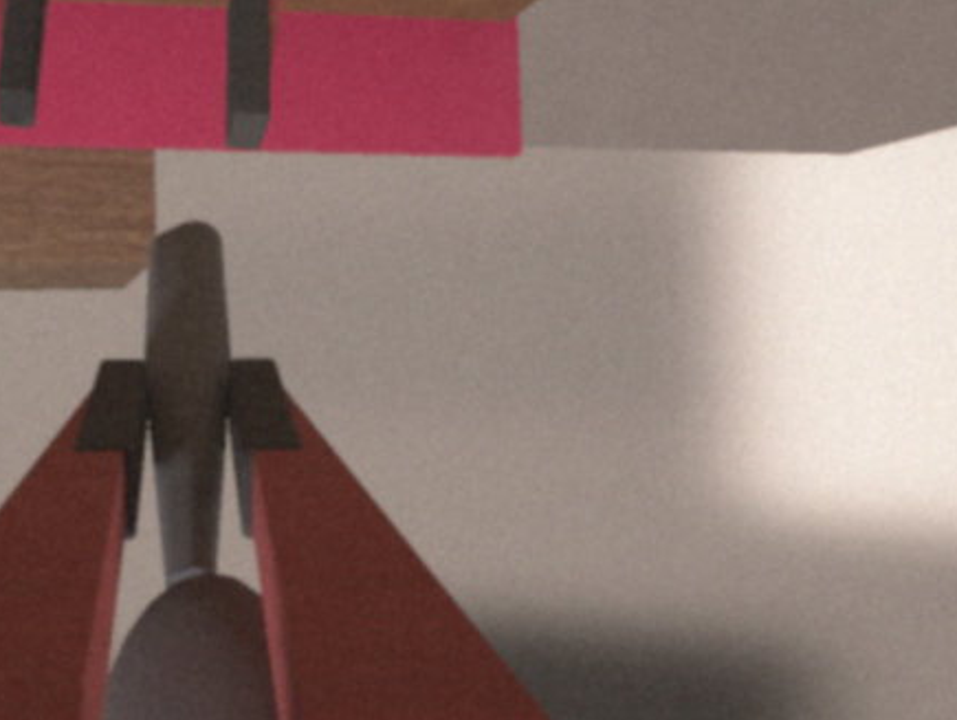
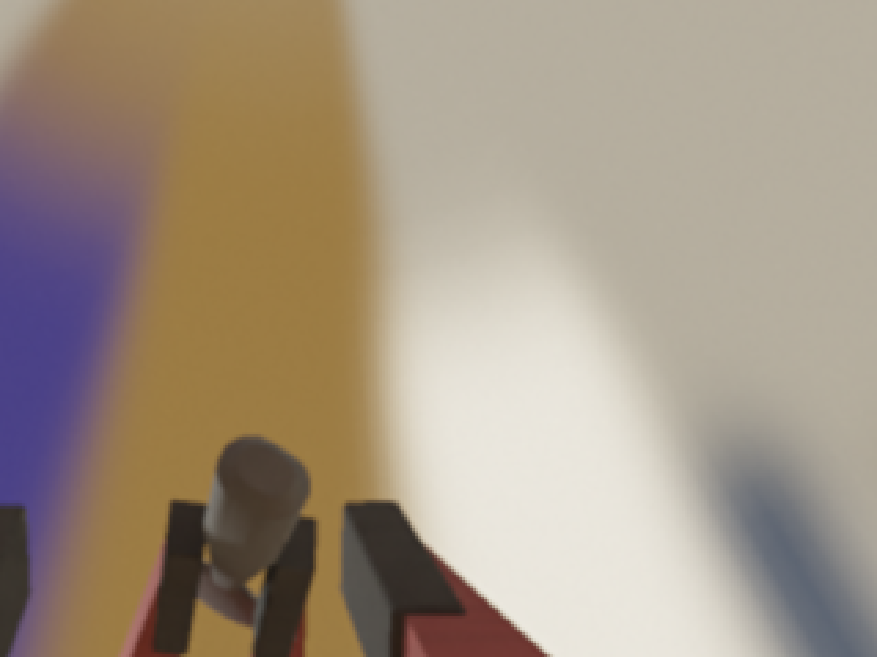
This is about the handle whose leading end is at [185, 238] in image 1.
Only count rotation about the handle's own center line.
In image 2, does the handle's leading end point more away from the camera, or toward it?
toward
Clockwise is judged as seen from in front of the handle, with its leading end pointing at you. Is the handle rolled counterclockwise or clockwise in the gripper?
clockwise
